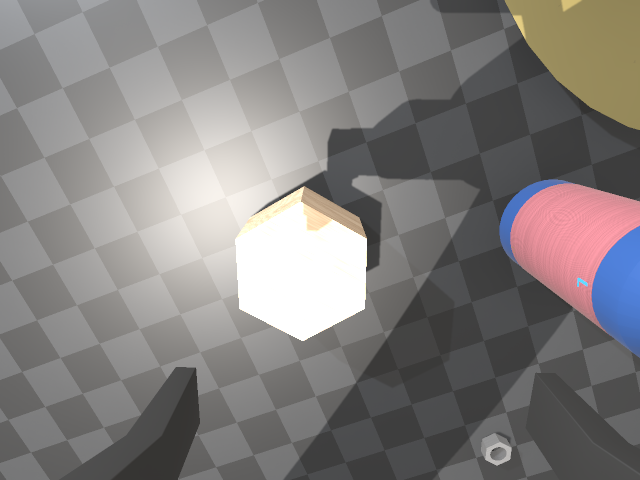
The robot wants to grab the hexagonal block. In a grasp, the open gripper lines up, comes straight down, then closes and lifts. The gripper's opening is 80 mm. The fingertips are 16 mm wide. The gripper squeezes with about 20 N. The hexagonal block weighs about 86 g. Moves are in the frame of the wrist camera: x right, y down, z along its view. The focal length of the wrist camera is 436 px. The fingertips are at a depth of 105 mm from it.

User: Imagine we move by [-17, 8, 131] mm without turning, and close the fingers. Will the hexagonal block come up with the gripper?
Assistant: No
